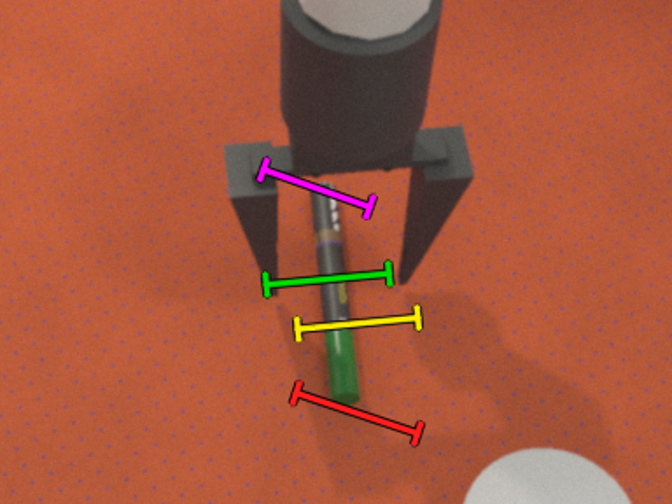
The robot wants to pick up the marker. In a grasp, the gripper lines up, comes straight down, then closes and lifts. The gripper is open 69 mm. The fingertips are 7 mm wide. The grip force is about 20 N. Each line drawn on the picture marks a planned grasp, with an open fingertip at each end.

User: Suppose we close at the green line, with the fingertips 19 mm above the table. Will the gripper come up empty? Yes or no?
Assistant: Yes
